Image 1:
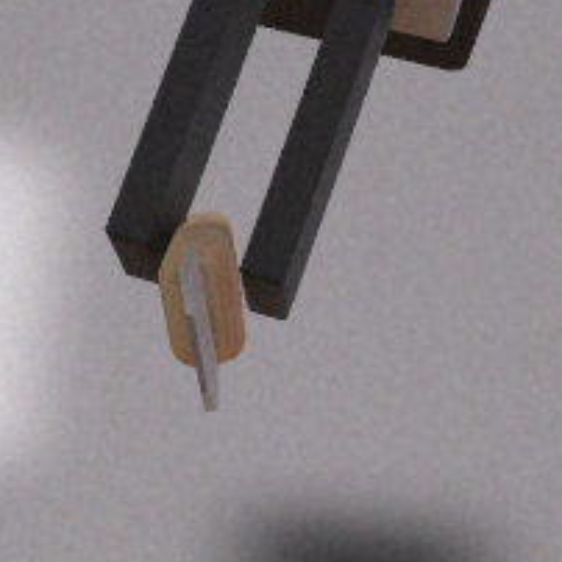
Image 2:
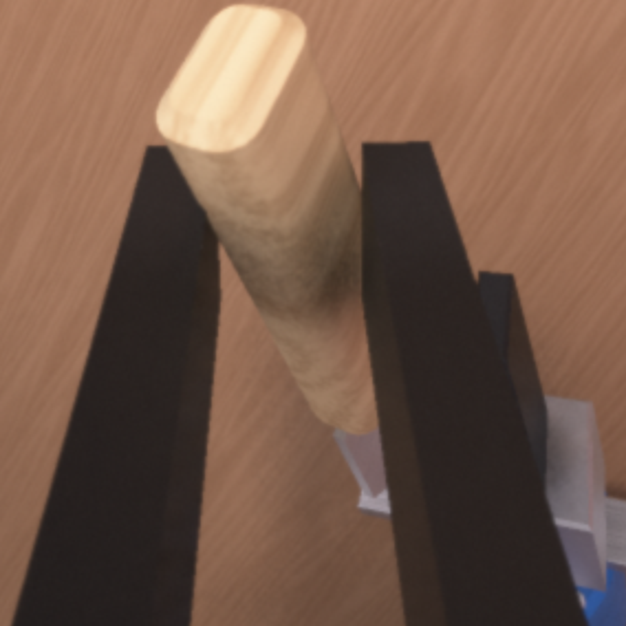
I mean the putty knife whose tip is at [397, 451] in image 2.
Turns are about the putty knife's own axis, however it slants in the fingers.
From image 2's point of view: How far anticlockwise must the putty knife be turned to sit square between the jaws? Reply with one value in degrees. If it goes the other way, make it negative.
25.2
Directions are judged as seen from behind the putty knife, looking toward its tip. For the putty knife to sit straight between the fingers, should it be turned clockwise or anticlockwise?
Anticlockwise
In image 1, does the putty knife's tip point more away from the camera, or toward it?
Toward
